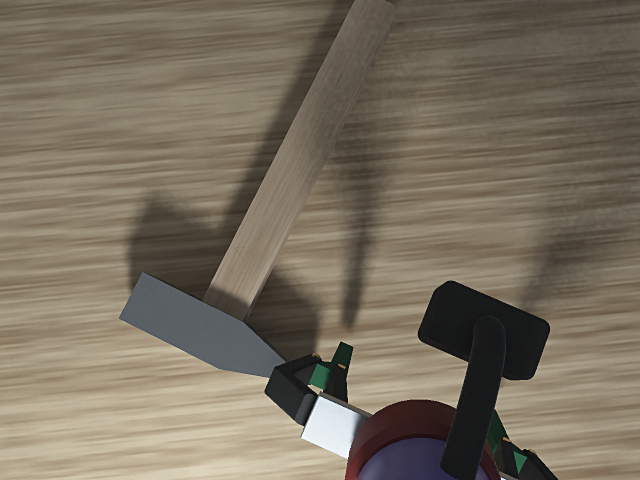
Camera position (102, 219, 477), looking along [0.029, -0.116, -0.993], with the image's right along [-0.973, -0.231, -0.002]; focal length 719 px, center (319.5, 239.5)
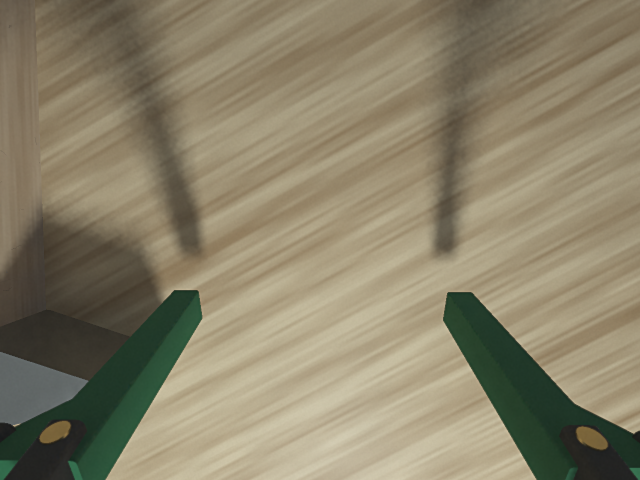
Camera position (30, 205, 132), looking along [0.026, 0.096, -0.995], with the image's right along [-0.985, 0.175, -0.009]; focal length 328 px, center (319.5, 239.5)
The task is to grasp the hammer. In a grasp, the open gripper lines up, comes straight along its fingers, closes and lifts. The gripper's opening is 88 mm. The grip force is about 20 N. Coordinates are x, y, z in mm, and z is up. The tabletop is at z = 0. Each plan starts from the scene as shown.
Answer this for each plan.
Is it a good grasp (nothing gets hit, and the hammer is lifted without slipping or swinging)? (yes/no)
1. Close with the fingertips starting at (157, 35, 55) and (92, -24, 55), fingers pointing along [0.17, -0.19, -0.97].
no
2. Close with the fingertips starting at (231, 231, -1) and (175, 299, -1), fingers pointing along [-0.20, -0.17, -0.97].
no
